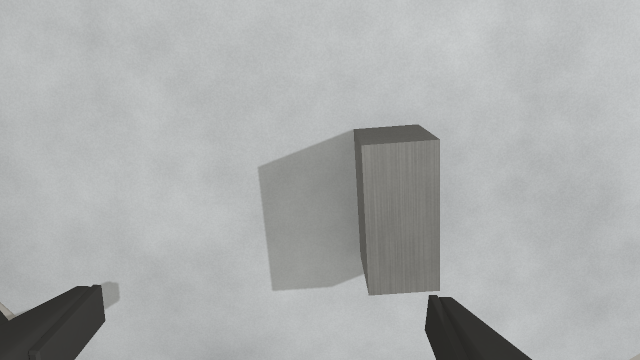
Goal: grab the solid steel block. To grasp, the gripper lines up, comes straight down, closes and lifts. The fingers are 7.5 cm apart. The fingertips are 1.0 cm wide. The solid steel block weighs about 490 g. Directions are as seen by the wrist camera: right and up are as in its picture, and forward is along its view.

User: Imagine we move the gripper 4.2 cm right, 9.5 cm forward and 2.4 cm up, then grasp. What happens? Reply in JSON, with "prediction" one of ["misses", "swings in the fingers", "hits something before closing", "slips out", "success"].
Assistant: {"prediction": "success"}

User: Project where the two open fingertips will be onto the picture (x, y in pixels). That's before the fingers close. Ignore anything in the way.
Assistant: (302, 190) and (468, 195)

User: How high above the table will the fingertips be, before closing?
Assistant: 0.4 cm

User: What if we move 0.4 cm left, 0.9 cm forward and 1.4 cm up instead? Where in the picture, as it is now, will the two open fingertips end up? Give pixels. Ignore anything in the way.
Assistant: (106, 237) and (402, 247)

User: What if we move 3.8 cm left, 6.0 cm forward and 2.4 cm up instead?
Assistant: (81, 192) and (283, 198)
